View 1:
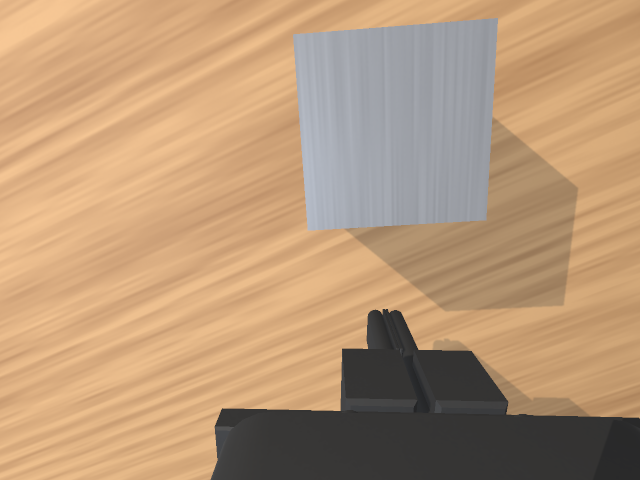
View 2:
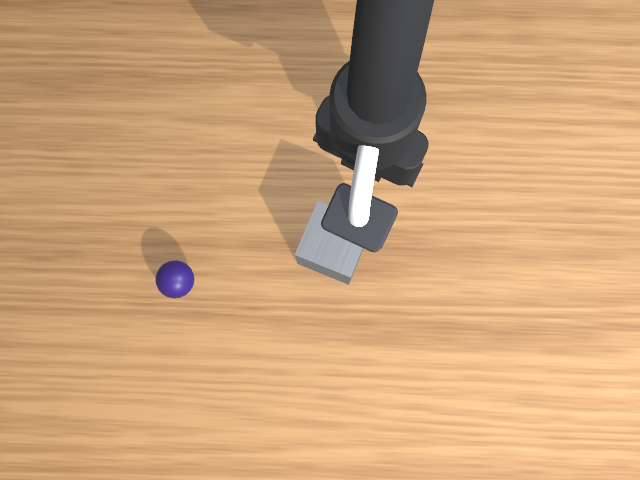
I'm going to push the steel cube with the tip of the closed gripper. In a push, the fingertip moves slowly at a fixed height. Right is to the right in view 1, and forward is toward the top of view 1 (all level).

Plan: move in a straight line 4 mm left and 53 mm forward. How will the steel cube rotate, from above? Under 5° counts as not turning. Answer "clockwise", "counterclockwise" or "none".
none
